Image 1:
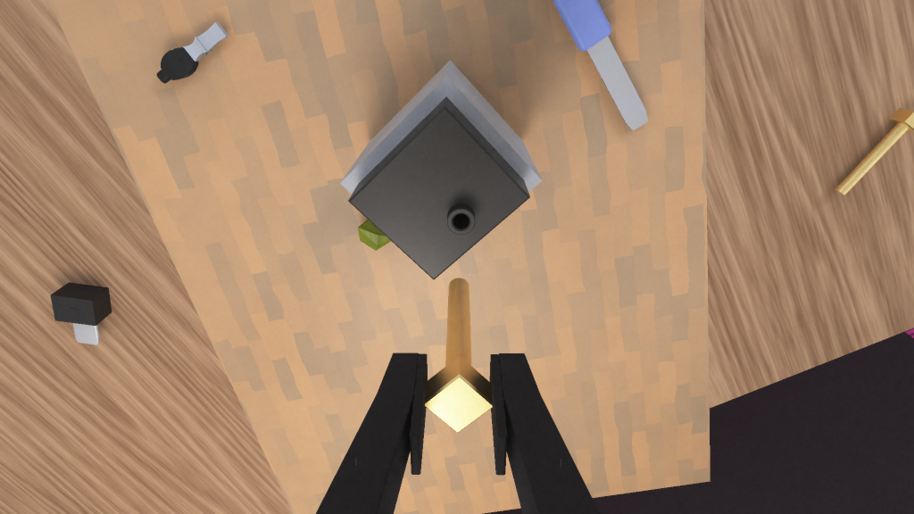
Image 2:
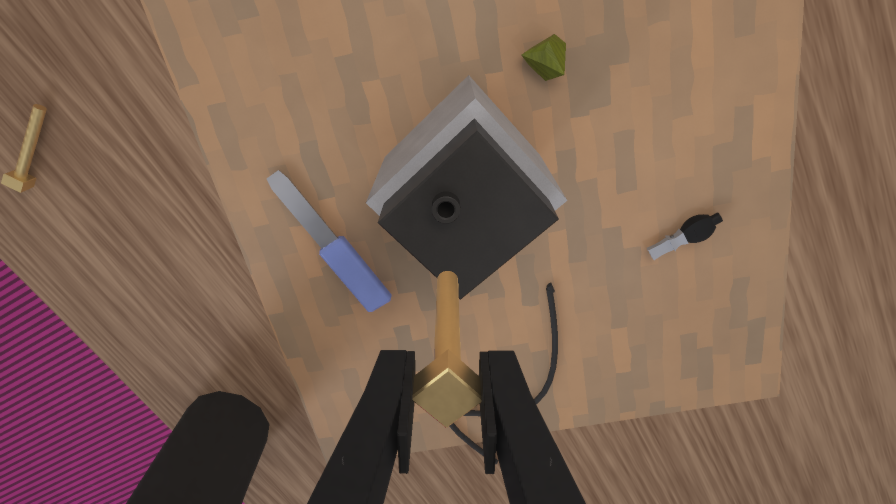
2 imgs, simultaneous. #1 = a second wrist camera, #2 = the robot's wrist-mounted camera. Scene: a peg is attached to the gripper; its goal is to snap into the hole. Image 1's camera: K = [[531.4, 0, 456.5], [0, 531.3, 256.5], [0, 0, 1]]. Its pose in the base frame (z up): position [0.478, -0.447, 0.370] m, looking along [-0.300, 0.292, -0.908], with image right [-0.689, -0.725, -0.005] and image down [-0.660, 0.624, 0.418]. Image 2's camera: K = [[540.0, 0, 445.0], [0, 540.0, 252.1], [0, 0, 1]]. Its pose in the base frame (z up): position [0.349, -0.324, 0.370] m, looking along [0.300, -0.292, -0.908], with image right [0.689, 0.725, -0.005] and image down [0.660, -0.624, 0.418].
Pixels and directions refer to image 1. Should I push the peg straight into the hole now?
No. Shift the peg 0.9 mm to the right and 1.1 mm away from the viewer. Then slide it straight in.
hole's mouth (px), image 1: [461, 222]
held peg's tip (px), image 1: [458, 287]
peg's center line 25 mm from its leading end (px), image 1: [458, 324]
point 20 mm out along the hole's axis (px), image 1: [461, 238]
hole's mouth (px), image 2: [445, 210]
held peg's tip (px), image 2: [447, 280]
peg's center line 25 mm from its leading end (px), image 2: [447, 317]
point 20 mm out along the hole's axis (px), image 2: [445, 226]
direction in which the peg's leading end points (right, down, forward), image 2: [0.01, -0.42, 0.91]
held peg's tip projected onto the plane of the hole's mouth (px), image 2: [447, 212]
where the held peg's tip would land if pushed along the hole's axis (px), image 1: [459, 219]
